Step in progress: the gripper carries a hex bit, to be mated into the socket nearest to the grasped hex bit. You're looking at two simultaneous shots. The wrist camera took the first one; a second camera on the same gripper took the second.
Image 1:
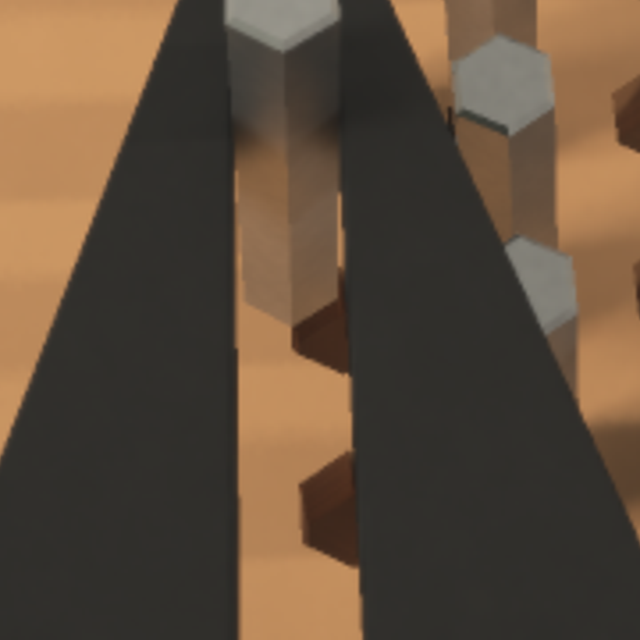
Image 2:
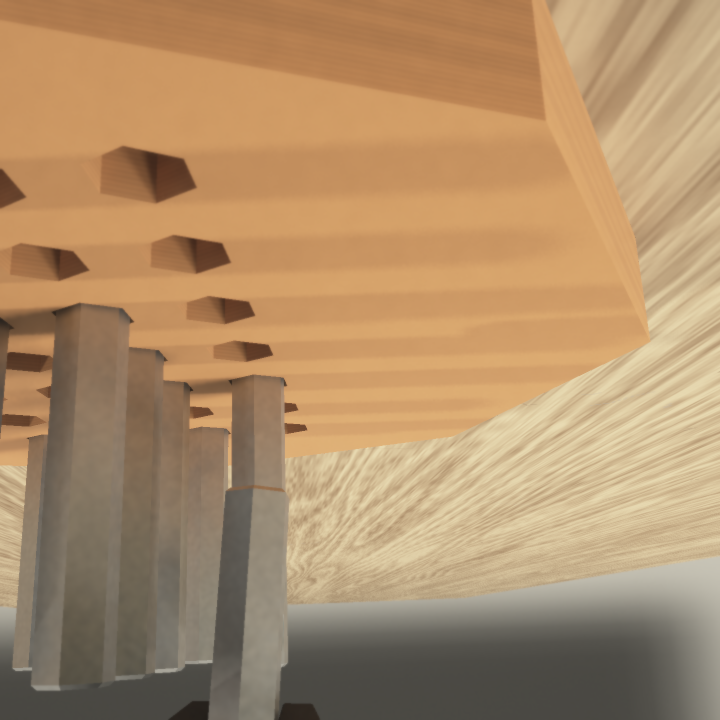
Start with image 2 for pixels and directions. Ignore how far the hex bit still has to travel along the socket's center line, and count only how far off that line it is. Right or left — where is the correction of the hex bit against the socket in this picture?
Left
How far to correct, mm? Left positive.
1.5 mm
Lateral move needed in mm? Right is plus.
-1.5 mm
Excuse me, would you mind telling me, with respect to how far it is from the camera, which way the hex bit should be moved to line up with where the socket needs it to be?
Farther from the camera
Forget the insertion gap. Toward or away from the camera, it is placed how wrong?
Too much toward the camera
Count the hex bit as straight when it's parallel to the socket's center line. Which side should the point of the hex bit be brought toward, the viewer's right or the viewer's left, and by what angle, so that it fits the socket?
The viewer's left, 3.9°
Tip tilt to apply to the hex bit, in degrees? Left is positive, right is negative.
+3.9°
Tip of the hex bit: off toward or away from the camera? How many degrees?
Away, 2.2°
